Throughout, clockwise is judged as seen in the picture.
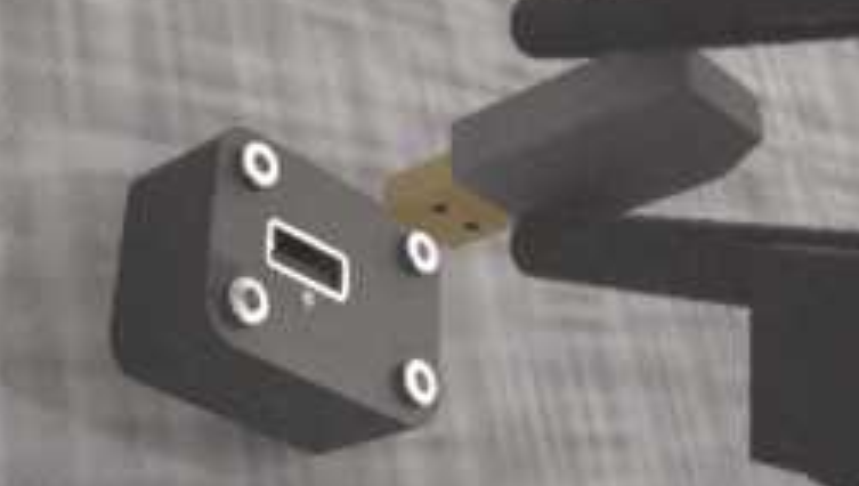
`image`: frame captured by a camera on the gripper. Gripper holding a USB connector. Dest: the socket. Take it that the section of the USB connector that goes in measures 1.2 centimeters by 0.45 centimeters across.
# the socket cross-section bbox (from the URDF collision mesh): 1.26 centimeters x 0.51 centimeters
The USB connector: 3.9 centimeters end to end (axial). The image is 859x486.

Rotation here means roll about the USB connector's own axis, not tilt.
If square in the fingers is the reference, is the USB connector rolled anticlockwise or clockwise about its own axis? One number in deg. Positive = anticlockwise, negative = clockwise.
-26
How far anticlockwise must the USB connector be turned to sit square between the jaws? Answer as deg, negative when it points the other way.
26
